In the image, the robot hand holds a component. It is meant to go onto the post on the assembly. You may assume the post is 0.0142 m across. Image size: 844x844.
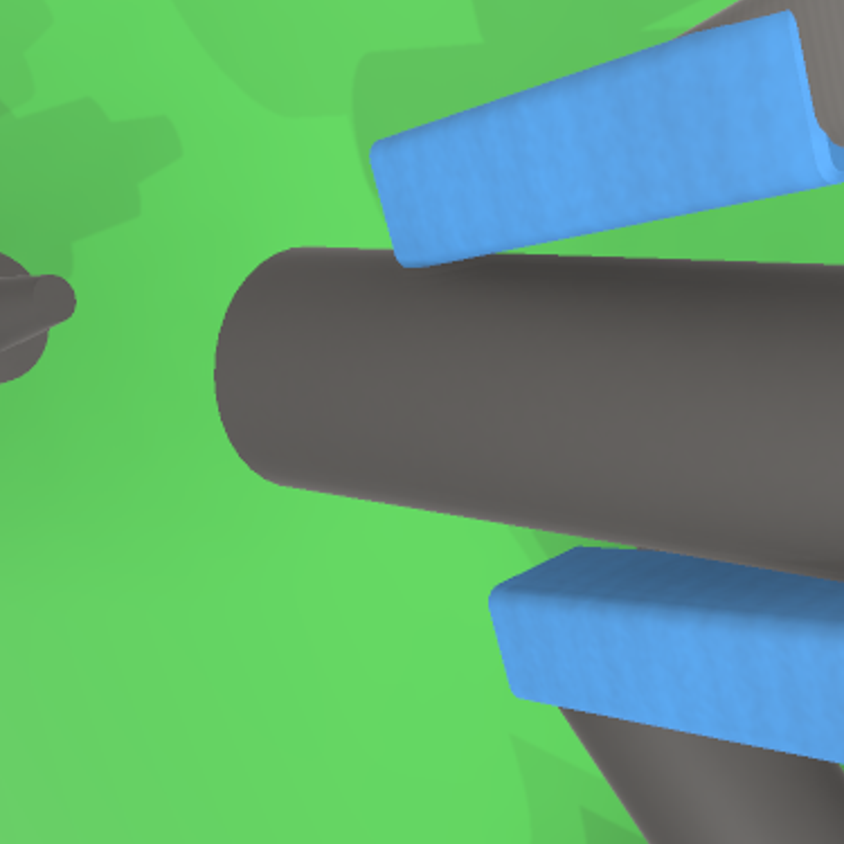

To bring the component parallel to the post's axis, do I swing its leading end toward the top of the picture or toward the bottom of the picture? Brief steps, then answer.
Leading end at (304,368)
30 mm back along its center line: (645,403)
If it were straight, that would be at (635,311)
The difference has a component of 92.4 px toward the bottom of the picture
At about 15.87 px/mm, that's 92.4 / 15.87 = 5.8 mm
Its tail end leans asin(5.8 / 30) = 11° that way, so its leading end points toward the top of the picture
=> down

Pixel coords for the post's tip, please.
(54,298)

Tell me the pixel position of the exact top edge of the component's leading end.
(292,247)

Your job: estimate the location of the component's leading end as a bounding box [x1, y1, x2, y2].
[211, 246, 385, 486]

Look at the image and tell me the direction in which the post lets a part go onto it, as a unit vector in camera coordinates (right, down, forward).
[-0.81, 0.07, 0.59]

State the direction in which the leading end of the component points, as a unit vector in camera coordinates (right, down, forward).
[-0.83, -0.12, 0.55]

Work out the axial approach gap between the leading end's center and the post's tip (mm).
30.7 mm

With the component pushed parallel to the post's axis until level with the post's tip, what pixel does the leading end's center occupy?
(67,408)
